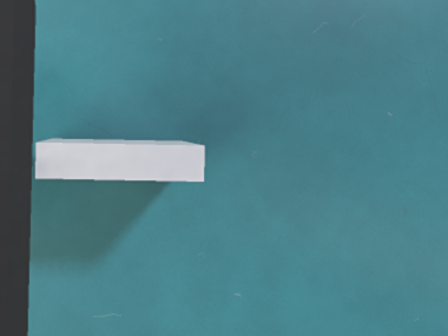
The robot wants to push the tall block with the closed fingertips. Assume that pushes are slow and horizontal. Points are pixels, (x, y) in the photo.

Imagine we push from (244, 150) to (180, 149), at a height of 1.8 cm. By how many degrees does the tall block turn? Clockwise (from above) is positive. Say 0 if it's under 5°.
0
